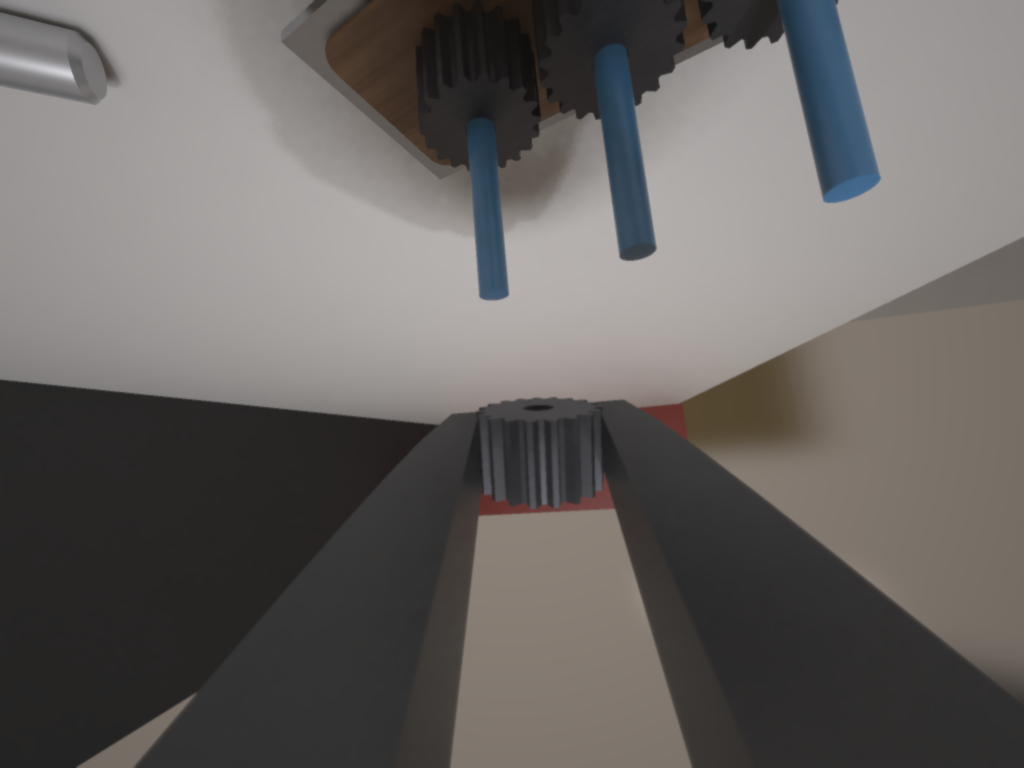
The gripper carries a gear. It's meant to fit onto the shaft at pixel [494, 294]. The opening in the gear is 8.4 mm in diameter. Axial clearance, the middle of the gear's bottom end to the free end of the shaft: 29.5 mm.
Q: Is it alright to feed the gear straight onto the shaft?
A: Not yet. Tilt the gear's back end 2° right and 17° toward the camera, pivoting on its leading end. Shift the gear 9.1 mm left and 9.4 mm toward the camera. Then push it straight on.
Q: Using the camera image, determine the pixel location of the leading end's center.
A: (538, 407)
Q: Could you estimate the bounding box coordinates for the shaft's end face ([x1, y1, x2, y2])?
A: [479, 288, 509, 300]
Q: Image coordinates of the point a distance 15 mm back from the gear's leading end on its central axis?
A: (540, 461)
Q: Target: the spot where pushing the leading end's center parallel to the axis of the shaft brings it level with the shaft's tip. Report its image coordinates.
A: (528, 304)
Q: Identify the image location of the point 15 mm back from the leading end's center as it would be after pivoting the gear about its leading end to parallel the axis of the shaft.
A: (543, 463)
